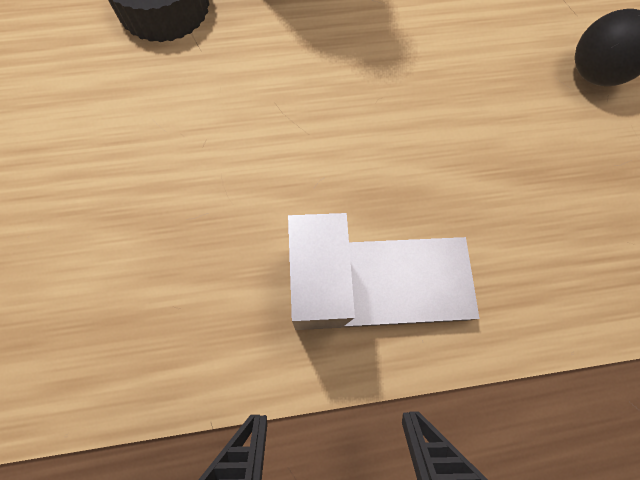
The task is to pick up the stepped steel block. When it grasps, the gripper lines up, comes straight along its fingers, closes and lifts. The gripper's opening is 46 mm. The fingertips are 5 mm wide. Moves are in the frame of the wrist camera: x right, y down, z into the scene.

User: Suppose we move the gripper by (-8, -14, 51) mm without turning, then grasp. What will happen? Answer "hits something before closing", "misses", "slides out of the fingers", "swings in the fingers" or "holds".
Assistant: misses
